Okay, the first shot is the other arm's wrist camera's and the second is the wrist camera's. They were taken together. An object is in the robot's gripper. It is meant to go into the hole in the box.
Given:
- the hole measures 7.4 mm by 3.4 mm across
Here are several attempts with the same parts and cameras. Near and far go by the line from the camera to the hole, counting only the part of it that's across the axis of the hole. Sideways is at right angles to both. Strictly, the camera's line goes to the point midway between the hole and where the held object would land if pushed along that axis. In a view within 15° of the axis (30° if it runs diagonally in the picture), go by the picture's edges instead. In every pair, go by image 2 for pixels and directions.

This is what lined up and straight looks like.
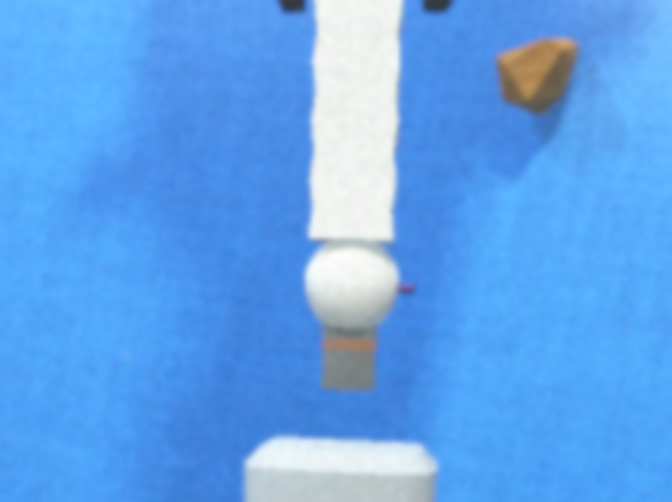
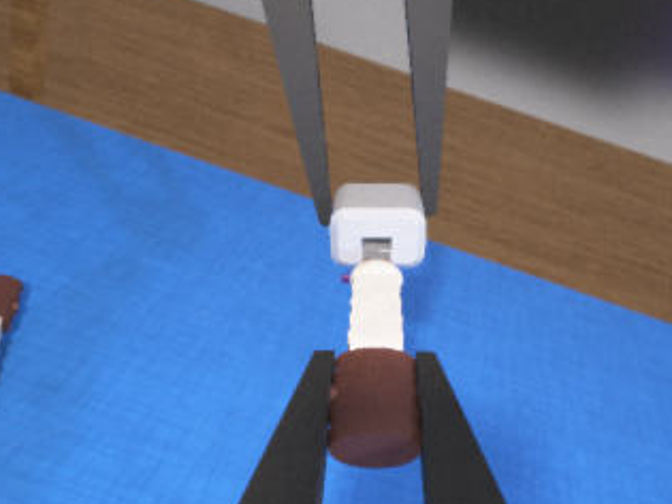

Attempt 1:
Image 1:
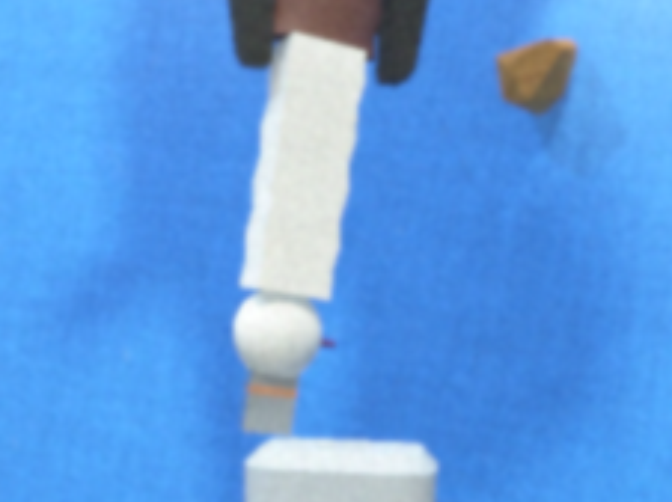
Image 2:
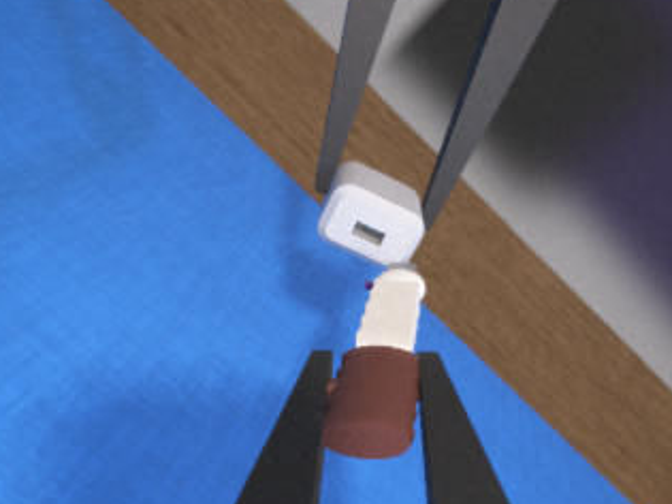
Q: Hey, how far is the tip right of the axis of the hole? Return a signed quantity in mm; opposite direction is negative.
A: 8.2
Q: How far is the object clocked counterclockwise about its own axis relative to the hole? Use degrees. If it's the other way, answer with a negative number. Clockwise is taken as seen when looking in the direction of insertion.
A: 26
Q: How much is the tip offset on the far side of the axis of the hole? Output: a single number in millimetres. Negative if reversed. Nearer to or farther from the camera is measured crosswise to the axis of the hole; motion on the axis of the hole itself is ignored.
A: 8.3
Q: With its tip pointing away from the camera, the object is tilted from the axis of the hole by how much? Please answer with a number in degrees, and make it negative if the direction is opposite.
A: 4
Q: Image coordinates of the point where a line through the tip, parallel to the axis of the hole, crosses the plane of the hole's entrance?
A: (403, 266)
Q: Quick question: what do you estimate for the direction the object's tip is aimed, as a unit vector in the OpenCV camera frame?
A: [0.13, -0.37, 0.92]

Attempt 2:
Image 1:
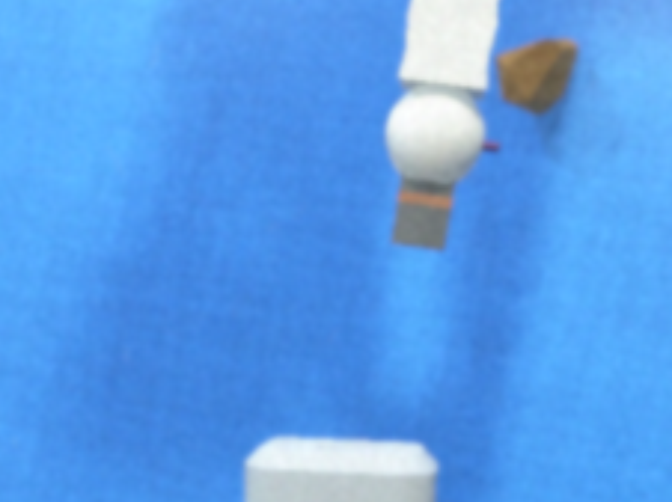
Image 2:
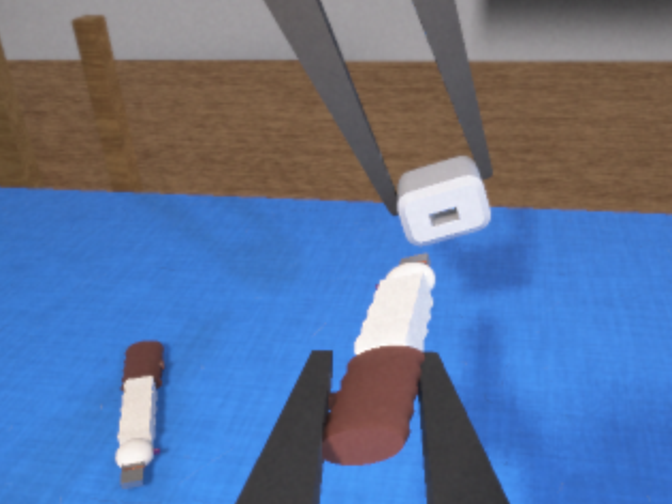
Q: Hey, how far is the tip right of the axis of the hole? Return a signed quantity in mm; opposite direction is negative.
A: -7.8
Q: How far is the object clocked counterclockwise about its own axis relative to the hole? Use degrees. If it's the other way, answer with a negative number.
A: 0
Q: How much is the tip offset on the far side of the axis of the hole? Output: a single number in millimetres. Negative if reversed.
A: 1.1
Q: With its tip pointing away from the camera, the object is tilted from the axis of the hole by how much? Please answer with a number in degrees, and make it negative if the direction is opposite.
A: 2
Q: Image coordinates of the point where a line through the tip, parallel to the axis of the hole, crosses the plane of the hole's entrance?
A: (415, 223)
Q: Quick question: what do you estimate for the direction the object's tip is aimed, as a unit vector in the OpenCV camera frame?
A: [0.18, -0.41, 0.90]

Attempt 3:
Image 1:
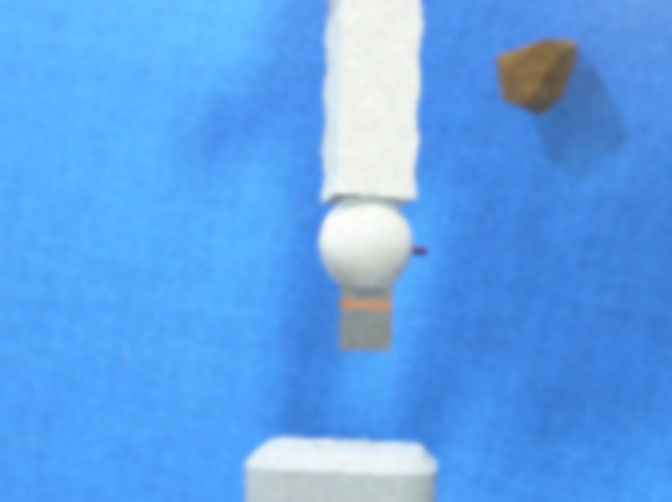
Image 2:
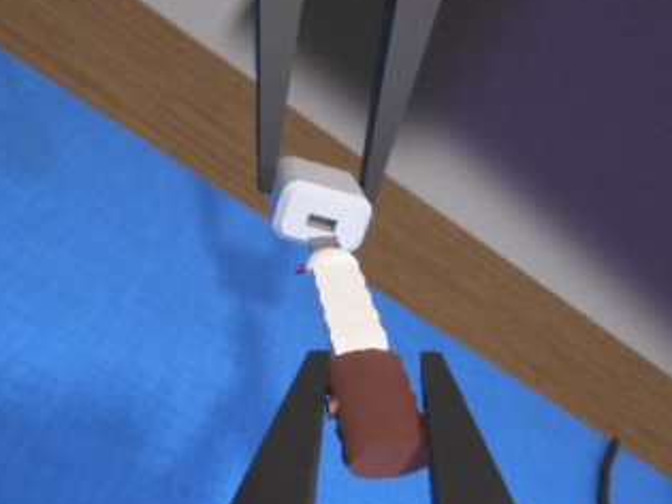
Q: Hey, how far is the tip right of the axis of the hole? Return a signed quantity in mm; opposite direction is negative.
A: -1.2
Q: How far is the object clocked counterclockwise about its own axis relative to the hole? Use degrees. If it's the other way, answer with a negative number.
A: 20
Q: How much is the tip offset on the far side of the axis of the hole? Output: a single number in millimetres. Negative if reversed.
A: -1.3
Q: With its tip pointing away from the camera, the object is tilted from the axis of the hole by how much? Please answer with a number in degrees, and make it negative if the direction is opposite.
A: -3
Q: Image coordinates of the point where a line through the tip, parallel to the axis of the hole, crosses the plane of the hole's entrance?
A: (315, 221)
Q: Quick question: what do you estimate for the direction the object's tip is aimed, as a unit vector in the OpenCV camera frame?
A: [-0.19, -0.51, 0.84]

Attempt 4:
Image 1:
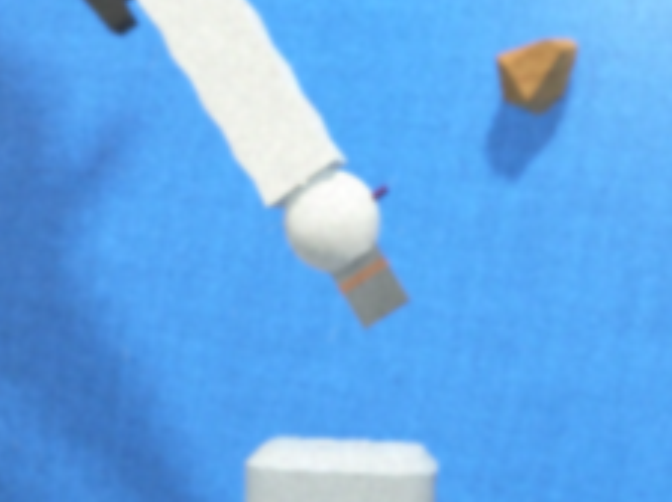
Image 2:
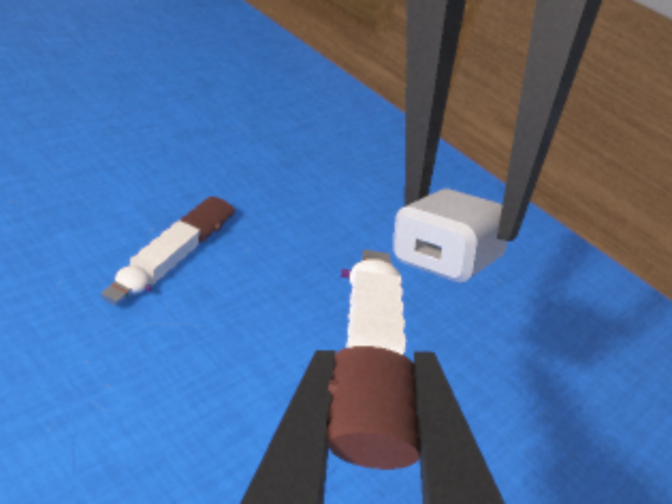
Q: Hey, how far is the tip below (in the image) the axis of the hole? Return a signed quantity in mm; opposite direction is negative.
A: -4.7
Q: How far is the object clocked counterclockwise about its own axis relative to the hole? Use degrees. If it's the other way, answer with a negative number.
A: -5
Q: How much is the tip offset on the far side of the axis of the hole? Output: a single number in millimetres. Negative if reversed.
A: 2.2
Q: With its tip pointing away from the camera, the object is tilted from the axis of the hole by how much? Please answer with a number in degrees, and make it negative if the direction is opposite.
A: 28
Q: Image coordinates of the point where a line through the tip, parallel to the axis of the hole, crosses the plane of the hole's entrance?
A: (412, 236)
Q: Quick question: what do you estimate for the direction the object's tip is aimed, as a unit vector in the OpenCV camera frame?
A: [0.02, -0.43, 0.90]

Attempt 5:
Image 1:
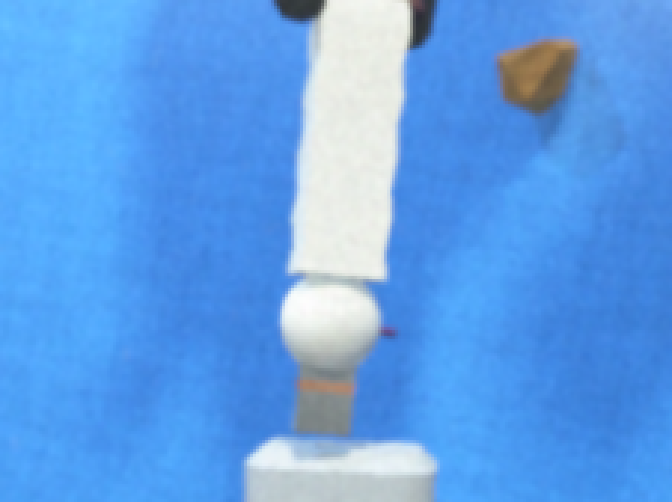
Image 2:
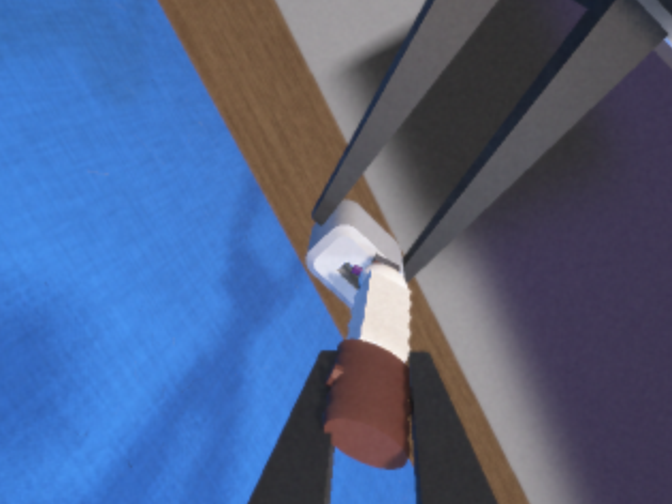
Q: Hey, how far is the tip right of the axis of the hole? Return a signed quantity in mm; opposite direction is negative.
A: 8.0
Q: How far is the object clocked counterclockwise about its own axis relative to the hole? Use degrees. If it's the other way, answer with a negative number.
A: 17
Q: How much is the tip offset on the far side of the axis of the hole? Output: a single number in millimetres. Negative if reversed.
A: -4.3
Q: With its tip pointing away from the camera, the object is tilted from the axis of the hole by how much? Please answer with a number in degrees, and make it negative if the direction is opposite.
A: 1
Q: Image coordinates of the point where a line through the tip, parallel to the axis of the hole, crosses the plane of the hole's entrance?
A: (385, 259)
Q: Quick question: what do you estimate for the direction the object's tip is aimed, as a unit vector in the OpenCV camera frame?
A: [0.07, -0.39, 0.92]
